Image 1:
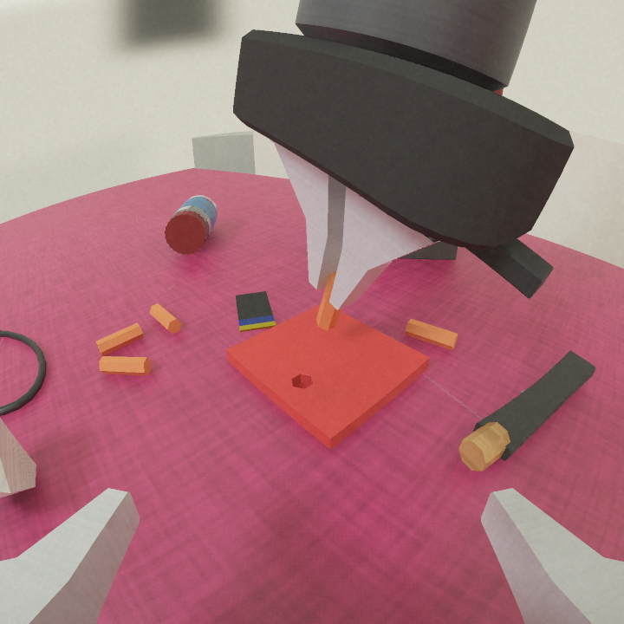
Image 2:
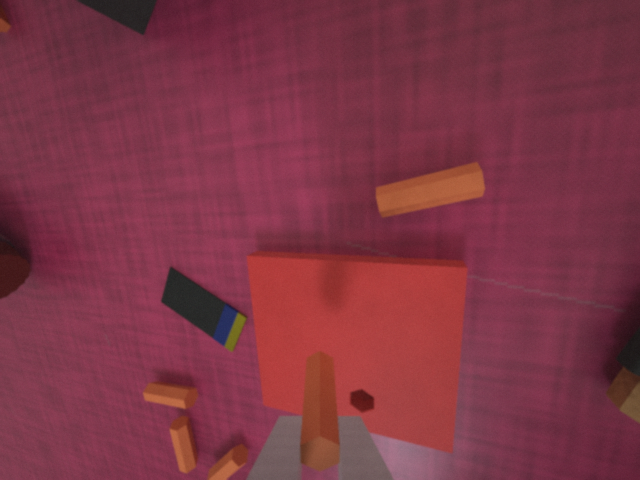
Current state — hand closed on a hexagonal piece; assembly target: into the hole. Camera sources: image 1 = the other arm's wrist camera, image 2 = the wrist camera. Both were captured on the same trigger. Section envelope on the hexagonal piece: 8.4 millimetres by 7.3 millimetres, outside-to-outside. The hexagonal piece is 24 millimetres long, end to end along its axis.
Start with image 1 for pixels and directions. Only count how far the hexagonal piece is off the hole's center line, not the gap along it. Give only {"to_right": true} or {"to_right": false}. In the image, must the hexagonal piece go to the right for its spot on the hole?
{"to_right": false}
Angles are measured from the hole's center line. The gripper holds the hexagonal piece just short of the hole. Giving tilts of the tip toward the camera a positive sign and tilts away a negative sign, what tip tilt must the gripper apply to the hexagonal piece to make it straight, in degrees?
+14°
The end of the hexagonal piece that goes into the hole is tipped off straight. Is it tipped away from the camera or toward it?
away
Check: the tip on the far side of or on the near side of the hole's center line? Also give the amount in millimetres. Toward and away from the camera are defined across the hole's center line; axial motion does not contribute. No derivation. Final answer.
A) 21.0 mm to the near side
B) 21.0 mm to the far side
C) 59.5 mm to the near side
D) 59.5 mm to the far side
B
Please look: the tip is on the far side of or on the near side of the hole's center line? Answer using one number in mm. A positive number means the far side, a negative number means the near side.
21.0
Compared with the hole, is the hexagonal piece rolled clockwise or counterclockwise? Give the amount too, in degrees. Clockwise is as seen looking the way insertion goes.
3° clockwise
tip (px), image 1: [325, 323]
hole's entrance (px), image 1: [302, 380]
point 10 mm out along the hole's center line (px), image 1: [301, 360]
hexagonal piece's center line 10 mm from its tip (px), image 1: [331, 305]
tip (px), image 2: [319, 364]
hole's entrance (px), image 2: [361, 401]
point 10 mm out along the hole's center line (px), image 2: [355, 428]
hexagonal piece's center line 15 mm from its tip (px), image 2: [319, 410]
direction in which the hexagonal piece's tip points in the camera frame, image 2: [0.00, -0.23, 0.97]
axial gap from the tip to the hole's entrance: 12.4 mm
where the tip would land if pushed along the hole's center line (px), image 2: [332, 338]
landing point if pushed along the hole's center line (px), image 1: [325, 347]
